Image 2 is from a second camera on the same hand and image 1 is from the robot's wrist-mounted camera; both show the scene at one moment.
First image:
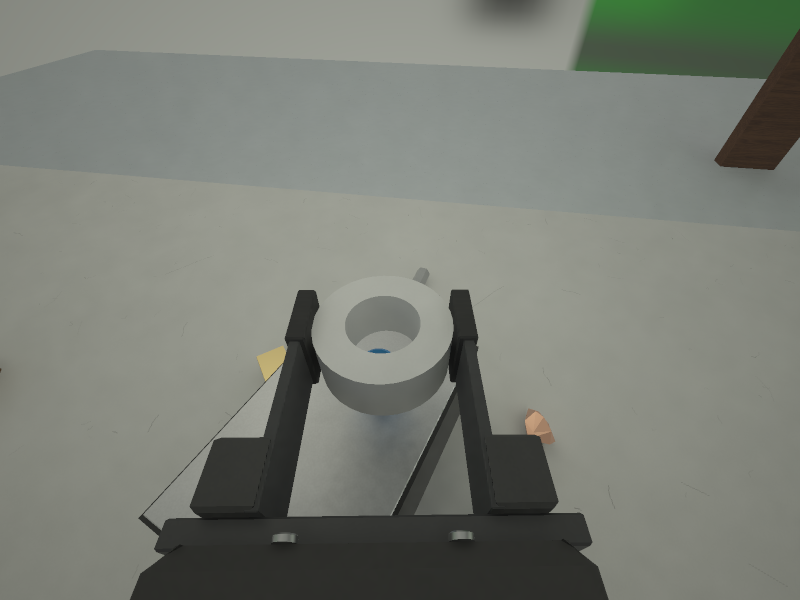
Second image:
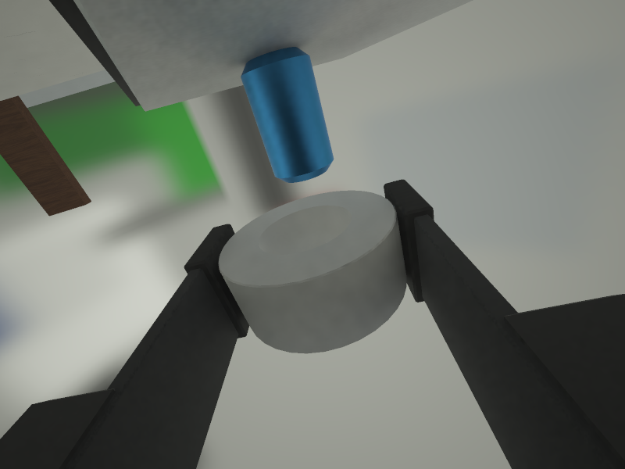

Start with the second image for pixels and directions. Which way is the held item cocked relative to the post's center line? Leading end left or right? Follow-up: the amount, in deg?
left, 0.7 degrees
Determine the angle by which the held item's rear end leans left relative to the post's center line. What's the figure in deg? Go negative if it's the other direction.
-0.7
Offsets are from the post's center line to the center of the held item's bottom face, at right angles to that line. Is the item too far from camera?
No
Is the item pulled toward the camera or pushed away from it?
pulled
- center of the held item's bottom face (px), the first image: [385, 356]
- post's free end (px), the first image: [377, 360]
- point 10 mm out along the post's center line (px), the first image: [376, 345]
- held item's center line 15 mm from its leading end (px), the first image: [383, 330]
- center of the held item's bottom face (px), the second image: [304, 226]
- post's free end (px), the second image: [306, 174]
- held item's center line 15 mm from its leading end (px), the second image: [319, 273]
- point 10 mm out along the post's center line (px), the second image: [316, 209]
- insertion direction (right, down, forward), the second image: [-0.26, -0.85, -0.45]
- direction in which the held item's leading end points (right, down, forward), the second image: [-0.27, -0.85, -0.45]
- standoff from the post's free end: 11.3 mm
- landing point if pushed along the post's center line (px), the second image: [290, 185]
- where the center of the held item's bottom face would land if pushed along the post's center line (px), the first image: [386, 374]
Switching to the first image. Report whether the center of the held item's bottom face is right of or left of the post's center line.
right
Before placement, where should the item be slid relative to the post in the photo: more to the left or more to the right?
It should be slid more to the left.
